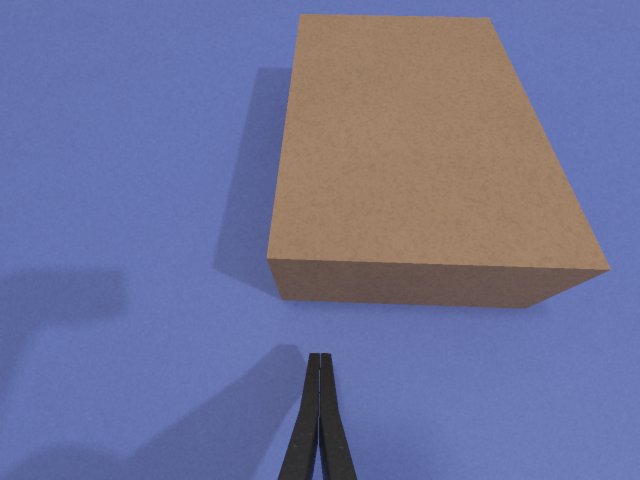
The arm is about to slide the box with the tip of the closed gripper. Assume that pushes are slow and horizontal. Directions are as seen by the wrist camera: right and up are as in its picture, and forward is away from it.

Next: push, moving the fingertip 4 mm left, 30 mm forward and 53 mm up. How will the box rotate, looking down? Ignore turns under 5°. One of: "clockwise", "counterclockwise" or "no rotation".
clockwise

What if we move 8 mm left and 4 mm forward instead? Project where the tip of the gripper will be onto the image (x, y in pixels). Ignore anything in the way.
(301, 365)

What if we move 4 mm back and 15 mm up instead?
(319, 336)

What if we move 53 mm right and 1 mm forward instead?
(441, 367)

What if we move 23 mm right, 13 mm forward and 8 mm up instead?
(368, 340)

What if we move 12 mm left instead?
(291, 369)
